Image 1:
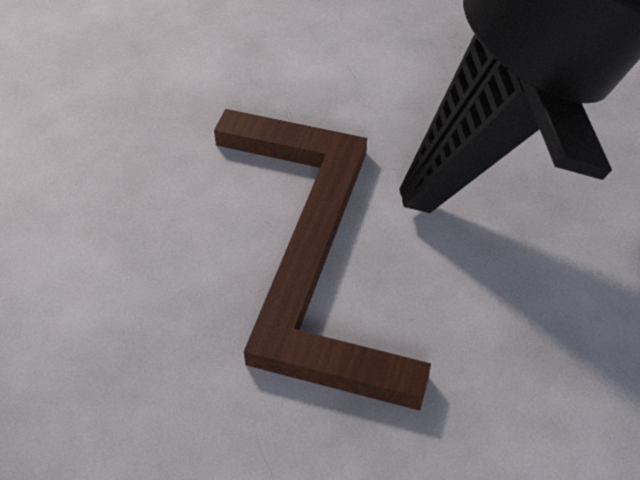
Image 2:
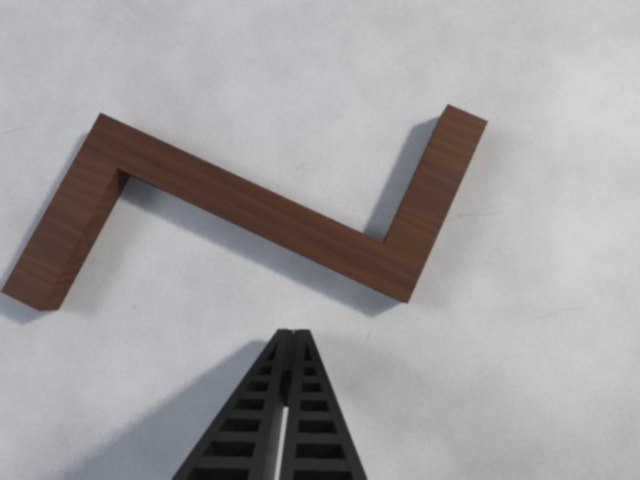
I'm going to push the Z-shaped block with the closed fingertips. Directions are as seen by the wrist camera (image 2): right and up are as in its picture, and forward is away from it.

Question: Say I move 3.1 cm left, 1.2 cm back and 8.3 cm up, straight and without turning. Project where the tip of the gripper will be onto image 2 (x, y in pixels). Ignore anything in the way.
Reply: (191, 91)

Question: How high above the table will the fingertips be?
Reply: 2.8 cm

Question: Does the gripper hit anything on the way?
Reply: No.
